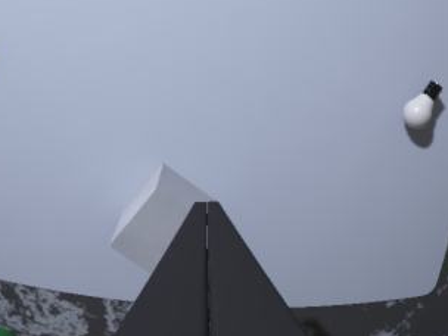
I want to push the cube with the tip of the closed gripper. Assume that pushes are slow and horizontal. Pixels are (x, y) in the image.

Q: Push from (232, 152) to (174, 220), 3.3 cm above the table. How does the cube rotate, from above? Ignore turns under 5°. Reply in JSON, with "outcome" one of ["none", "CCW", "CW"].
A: {"outcome": "none"}
